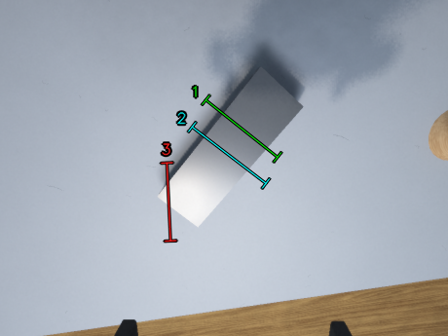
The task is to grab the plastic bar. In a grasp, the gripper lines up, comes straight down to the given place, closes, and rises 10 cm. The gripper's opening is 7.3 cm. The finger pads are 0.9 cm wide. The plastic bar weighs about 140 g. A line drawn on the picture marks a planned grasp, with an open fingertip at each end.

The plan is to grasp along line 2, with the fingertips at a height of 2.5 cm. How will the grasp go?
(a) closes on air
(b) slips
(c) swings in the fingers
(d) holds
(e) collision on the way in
d
